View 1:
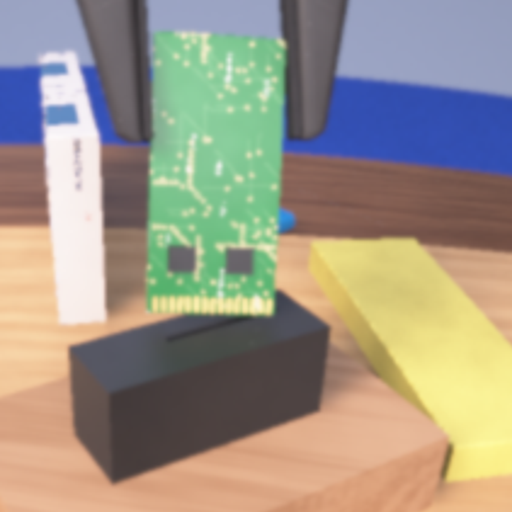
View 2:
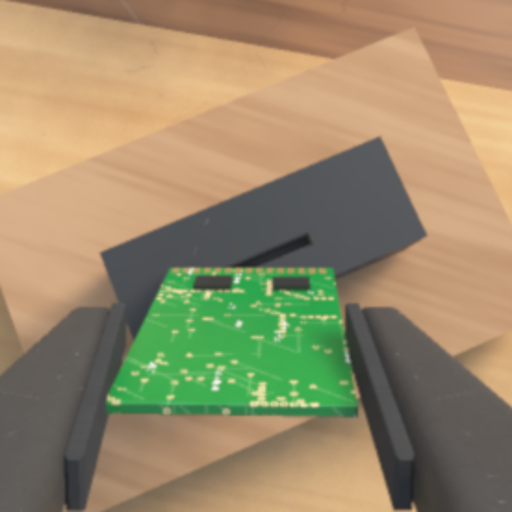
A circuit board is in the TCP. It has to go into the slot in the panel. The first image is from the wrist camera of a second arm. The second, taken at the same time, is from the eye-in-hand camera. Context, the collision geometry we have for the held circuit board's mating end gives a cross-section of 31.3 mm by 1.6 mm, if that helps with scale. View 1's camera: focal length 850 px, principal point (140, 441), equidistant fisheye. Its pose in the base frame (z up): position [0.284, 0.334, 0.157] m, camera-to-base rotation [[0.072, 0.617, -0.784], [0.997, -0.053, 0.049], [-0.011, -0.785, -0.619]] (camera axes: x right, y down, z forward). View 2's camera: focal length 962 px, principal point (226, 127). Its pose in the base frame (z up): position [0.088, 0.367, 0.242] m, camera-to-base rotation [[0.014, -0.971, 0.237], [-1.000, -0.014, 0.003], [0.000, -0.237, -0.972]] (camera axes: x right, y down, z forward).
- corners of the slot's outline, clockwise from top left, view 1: (164, 337), (273, 306), (277, 310), (168, 340)
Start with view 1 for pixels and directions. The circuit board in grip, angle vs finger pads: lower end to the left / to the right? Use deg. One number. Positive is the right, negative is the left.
-4
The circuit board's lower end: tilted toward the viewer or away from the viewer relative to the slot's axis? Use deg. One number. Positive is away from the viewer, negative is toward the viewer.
-20
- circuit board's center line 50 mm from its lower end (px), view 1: (217, 108)
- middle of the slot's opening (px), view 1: (222, 323)
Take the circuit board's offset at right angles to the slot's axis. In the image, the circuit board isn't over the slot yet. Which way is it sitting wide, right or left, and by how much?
Left, 3.2 mm
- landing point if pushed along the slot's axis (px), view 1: (210, 322)
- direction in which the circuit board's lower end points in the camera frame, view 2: [0.06, -0.10, 0.99]
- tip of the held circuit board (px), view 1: (210, 313)
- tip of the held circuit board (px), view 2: (251, 271)
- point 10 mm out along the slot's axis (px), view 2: (235, 265)
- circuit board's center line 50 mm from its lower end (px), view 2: (237, 360)
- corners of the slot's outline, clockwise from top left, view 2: (158, 297), (306, 234), (310, 244), (161, 307)
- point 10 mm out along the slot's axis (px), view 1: (224, 287)
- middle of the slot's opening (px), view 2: (234, 270)
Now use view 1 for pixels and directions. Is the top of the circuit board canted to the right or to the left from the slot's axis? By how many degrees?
0°
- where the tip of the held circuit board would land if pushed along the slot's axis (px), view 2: (250, 272)
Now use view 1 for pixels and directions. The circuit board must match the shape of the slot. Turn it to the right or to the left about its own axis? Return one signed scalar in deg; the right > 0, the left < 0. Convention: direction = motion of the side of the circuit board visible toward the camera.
23
